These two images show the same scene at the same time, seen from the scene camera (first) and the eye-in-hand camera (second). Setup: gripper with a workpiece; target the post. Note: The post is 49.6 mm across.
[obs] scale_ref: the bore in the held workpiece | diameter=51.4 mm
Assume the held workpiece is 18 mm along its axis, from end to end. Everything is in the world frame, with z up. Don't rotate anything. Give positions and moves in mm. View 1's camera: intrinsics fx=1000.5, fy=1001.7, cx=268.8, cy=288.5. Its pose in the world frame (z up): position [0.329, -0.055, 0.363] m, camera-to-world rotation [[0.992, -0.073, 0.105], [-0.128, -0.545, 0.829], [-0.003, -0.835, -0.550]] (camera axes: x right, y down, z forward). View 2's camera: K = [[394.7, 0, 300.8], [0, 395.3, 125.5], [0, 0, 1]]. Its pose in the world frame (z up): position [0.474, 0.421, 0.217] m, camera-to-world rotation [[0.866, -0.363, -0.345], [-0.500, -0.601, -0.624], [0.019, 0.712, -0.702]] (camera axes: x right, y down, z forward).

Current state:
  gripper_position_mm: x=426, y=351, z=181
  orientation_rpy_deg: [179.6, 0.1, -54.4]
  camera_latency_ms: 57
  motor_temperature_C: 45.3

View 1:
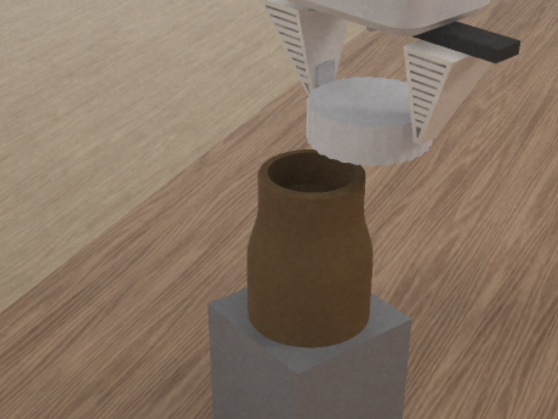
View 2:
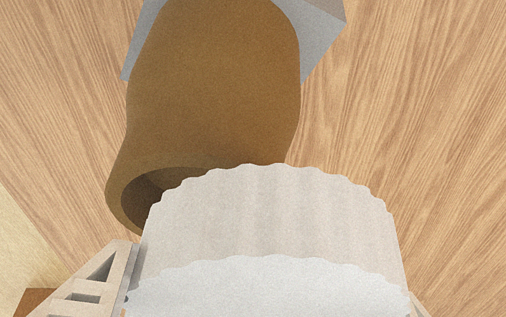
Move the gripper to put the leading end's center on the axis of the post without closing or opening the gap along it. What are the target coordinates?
x=400, y=352, z=181

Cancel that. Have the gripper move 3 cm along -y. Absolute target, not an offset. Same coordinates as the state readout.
x=426, y=321, z=181

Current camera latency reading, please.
57 ms
